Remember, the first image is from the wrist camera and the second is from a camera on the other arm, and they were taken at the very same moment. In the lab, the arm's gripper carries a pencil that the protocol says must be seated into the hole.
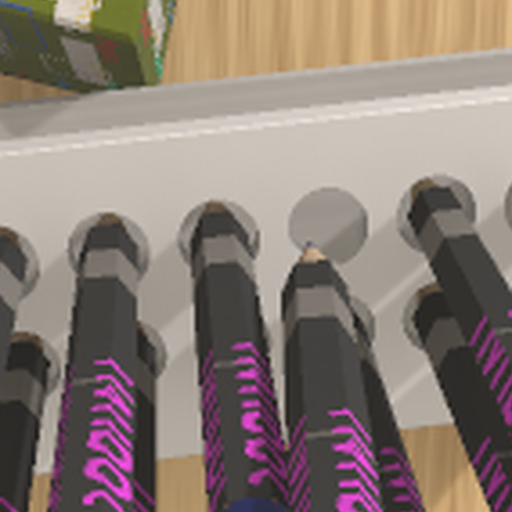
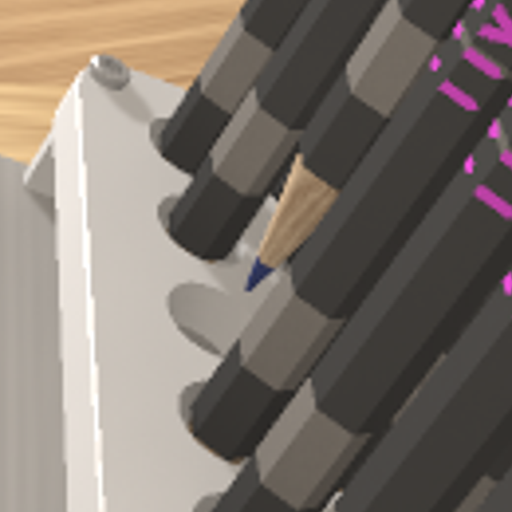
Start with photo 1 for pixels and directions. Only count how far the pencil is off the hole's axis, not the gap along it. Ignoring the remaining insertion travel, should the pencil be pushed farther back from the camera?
Yes.
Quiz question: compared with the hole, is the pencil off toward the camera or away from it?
Toward it
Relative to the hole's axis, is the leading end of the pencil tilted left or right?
right
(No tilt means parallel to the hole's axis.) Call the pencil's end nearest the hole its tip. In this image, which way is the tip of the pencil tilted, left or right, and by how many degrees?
Right, 3 degrees
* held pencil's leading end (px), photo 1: (309, 245)
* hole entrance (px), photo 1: (328, 227)
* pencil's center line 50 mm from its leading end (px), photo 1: (320, 349)
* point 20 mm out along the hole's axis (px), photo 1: (340, 267)
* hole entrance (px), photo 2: (214, 320)
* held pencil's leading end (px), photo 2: (248, 288)
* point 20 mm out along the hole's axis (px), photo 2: (287, 215)
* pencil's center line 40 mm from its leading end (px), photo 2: (394, 69)
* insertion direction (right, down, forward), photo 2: [-0.52, 0.77, 0.37]
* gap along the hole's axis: 10 mm
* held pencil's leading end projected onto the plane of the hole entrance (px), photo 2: (212, 340)
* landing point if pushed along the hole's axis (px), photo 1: (304, 226)
